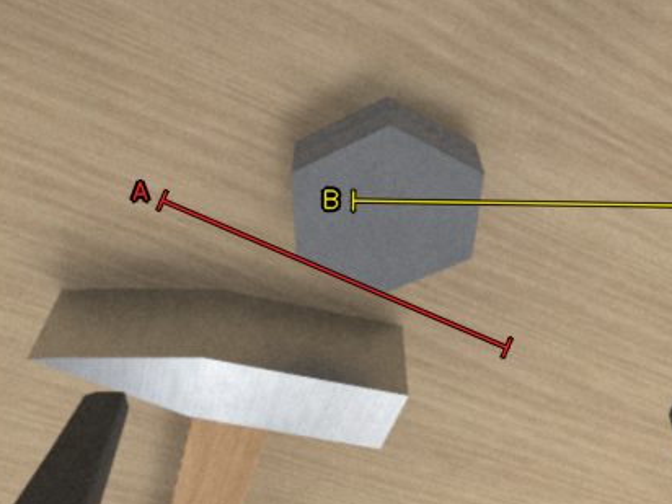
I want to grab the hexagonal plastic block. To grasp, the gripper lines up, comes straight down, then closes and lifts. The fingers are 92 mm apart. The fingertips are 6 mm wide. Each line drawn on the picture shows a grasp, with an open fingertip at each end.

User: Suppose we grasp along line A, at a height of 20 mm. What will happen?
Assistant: The fingers miss it, and close on air.
